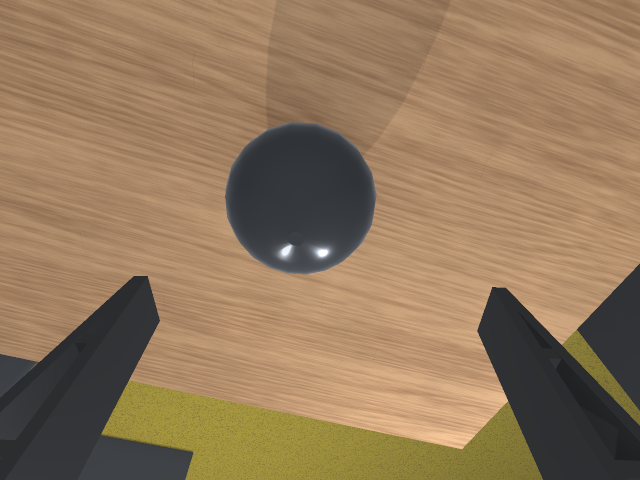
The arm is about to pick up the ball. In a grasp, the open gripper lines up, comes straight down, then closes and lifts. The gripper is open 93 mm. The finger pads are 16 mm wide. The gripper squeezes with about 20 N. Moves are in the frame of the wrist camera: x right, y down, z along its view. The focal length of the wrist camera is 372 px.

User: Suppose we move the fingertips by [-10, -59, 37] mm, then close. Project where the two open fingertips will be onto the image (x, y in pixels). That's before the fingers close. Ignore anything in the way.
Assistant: [171, 129] and [414, 136]

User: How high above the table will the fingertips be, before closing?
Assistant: 46 mm

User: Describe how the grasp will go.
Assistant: A finger catches its edge, and pushes it aside.
